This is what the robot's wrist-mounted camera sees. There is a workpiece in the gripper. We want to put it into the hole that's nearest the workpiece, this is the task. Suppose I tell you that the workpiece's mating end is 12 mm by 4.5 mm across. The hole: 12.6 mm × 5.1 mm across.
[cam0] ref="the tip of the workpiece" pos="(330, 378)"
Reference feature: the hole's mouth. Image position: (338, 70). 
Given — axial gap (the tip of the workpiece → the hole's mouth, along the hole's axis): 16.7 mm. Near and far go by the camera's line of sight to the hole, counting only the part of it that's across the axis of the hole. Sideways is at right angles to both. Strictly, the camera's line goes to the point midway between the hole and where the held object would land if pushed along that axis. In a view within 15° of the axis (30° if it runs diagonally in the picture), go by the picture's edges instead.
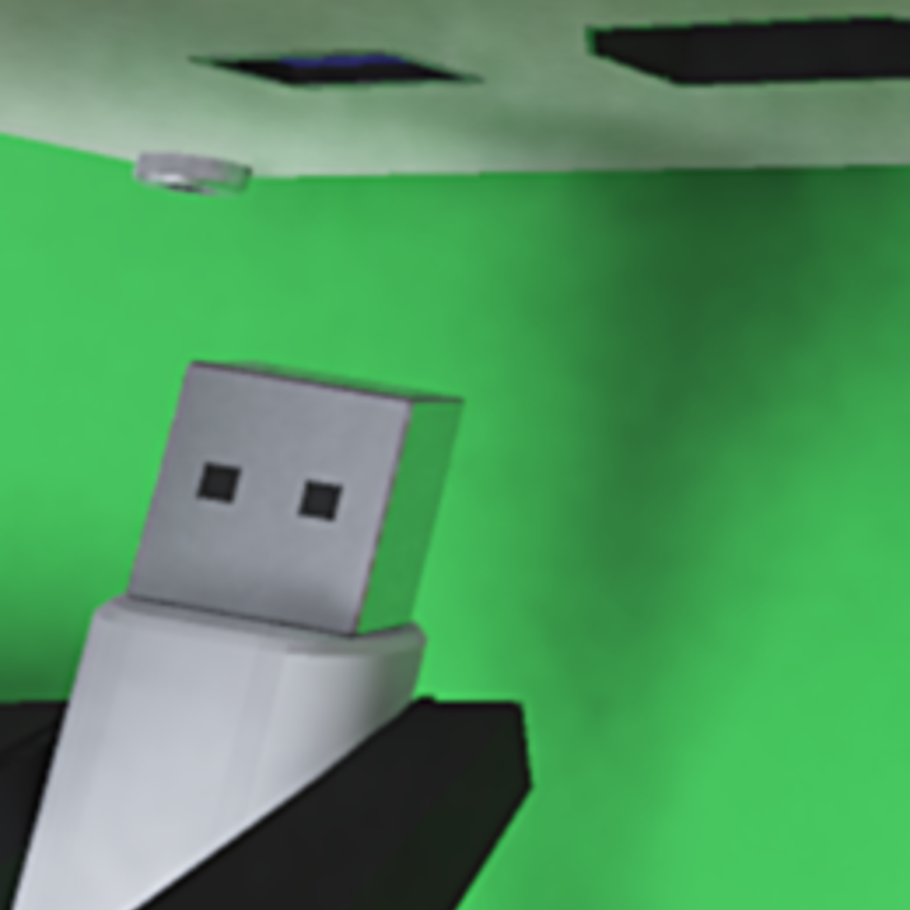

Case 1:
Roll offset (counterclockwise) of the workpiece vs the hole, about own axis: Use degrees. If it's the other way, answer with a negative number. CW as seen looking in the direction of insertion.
-15
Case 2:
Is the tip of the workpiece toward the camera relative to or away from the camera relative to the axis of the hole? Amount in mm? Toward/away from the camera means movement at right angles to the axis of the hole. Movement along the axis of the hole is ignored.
Toward, 3.1 mm
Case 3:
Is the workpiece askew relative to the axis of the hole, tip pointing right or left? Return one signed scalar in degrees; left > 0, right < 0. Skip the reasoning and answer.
-2
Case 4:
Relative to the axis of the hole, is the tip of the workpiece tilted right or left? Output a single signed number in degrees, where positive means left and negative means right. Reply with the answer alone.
-2
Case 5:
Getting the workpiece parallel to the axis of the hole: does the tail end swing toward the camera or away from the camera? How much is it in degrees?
Toward, 9°
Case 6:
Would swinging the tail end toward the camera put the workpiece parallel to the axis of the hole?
Yes
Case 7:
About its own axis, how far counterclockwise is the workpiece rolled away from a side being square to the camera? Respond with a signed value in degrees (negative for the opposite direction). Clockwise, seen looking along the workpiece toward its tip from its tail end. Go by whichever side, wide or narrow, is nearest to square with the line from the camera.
35
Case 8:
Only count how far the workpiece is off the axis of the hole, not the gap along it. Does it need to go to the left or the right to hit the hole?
left
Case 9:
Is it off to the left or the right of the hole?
right
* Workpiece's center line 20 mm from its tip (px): (228, 774)
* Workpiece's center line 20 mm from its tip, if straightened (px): (247, 787)
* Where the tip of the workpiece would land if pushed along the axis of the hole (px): (393, 67)
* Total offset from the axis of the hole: 3.9 mm
